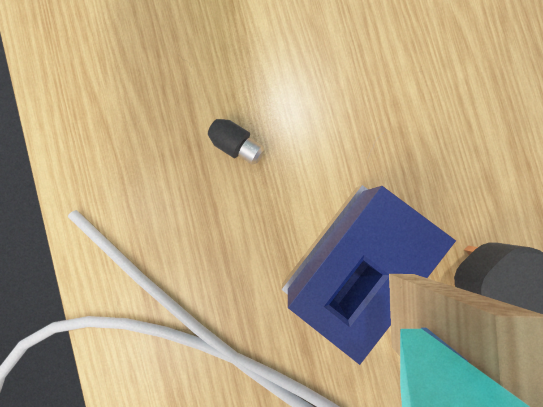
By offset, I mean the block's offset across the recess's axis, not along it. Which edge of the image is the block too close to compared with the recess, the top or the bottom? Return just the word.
top
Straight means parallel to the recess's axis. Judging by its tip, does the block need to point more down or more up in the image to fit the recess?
up
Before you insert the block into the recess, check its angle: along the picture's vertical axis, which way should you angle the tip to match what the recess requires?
Up
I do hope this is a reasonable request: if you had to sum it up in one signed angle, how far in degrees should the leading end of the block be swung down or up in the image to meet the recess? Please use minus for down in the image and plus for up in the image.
+5°
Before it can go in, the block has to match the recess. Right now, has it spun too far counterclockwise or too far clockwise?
counterclockwise
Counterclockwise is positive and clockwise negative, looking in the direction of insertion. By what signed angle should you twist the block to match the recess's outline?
-38°
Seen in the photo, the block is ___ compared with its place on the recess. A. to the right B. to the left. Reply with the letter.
A
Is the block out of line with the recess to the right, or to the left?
right
